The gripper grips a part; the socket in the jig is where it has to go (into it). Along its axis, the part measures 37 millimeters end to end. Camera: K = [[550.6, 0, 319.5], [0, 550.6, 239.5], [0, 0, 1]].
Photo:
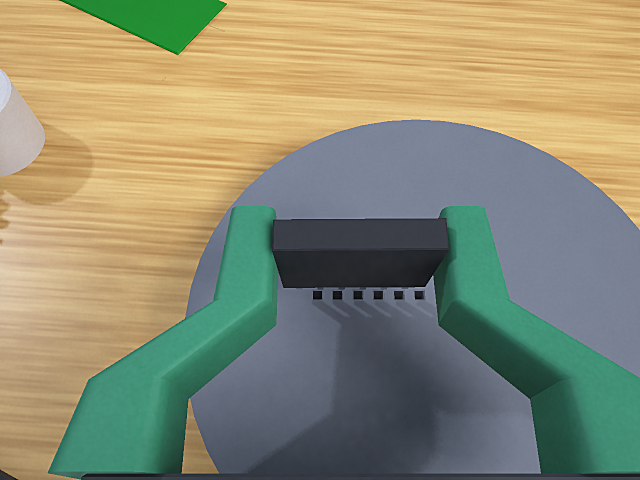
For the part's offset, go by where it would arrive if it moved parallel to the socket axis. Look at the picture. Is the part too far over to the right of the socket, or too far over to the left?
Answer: left
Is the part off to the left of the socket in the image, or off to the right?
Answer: It's off to the left.
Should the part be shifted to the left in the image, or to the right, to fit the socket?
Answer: It should be shifted to the right.
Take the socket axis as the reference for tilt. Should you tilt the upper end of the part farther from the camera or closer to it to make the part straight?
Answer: farther
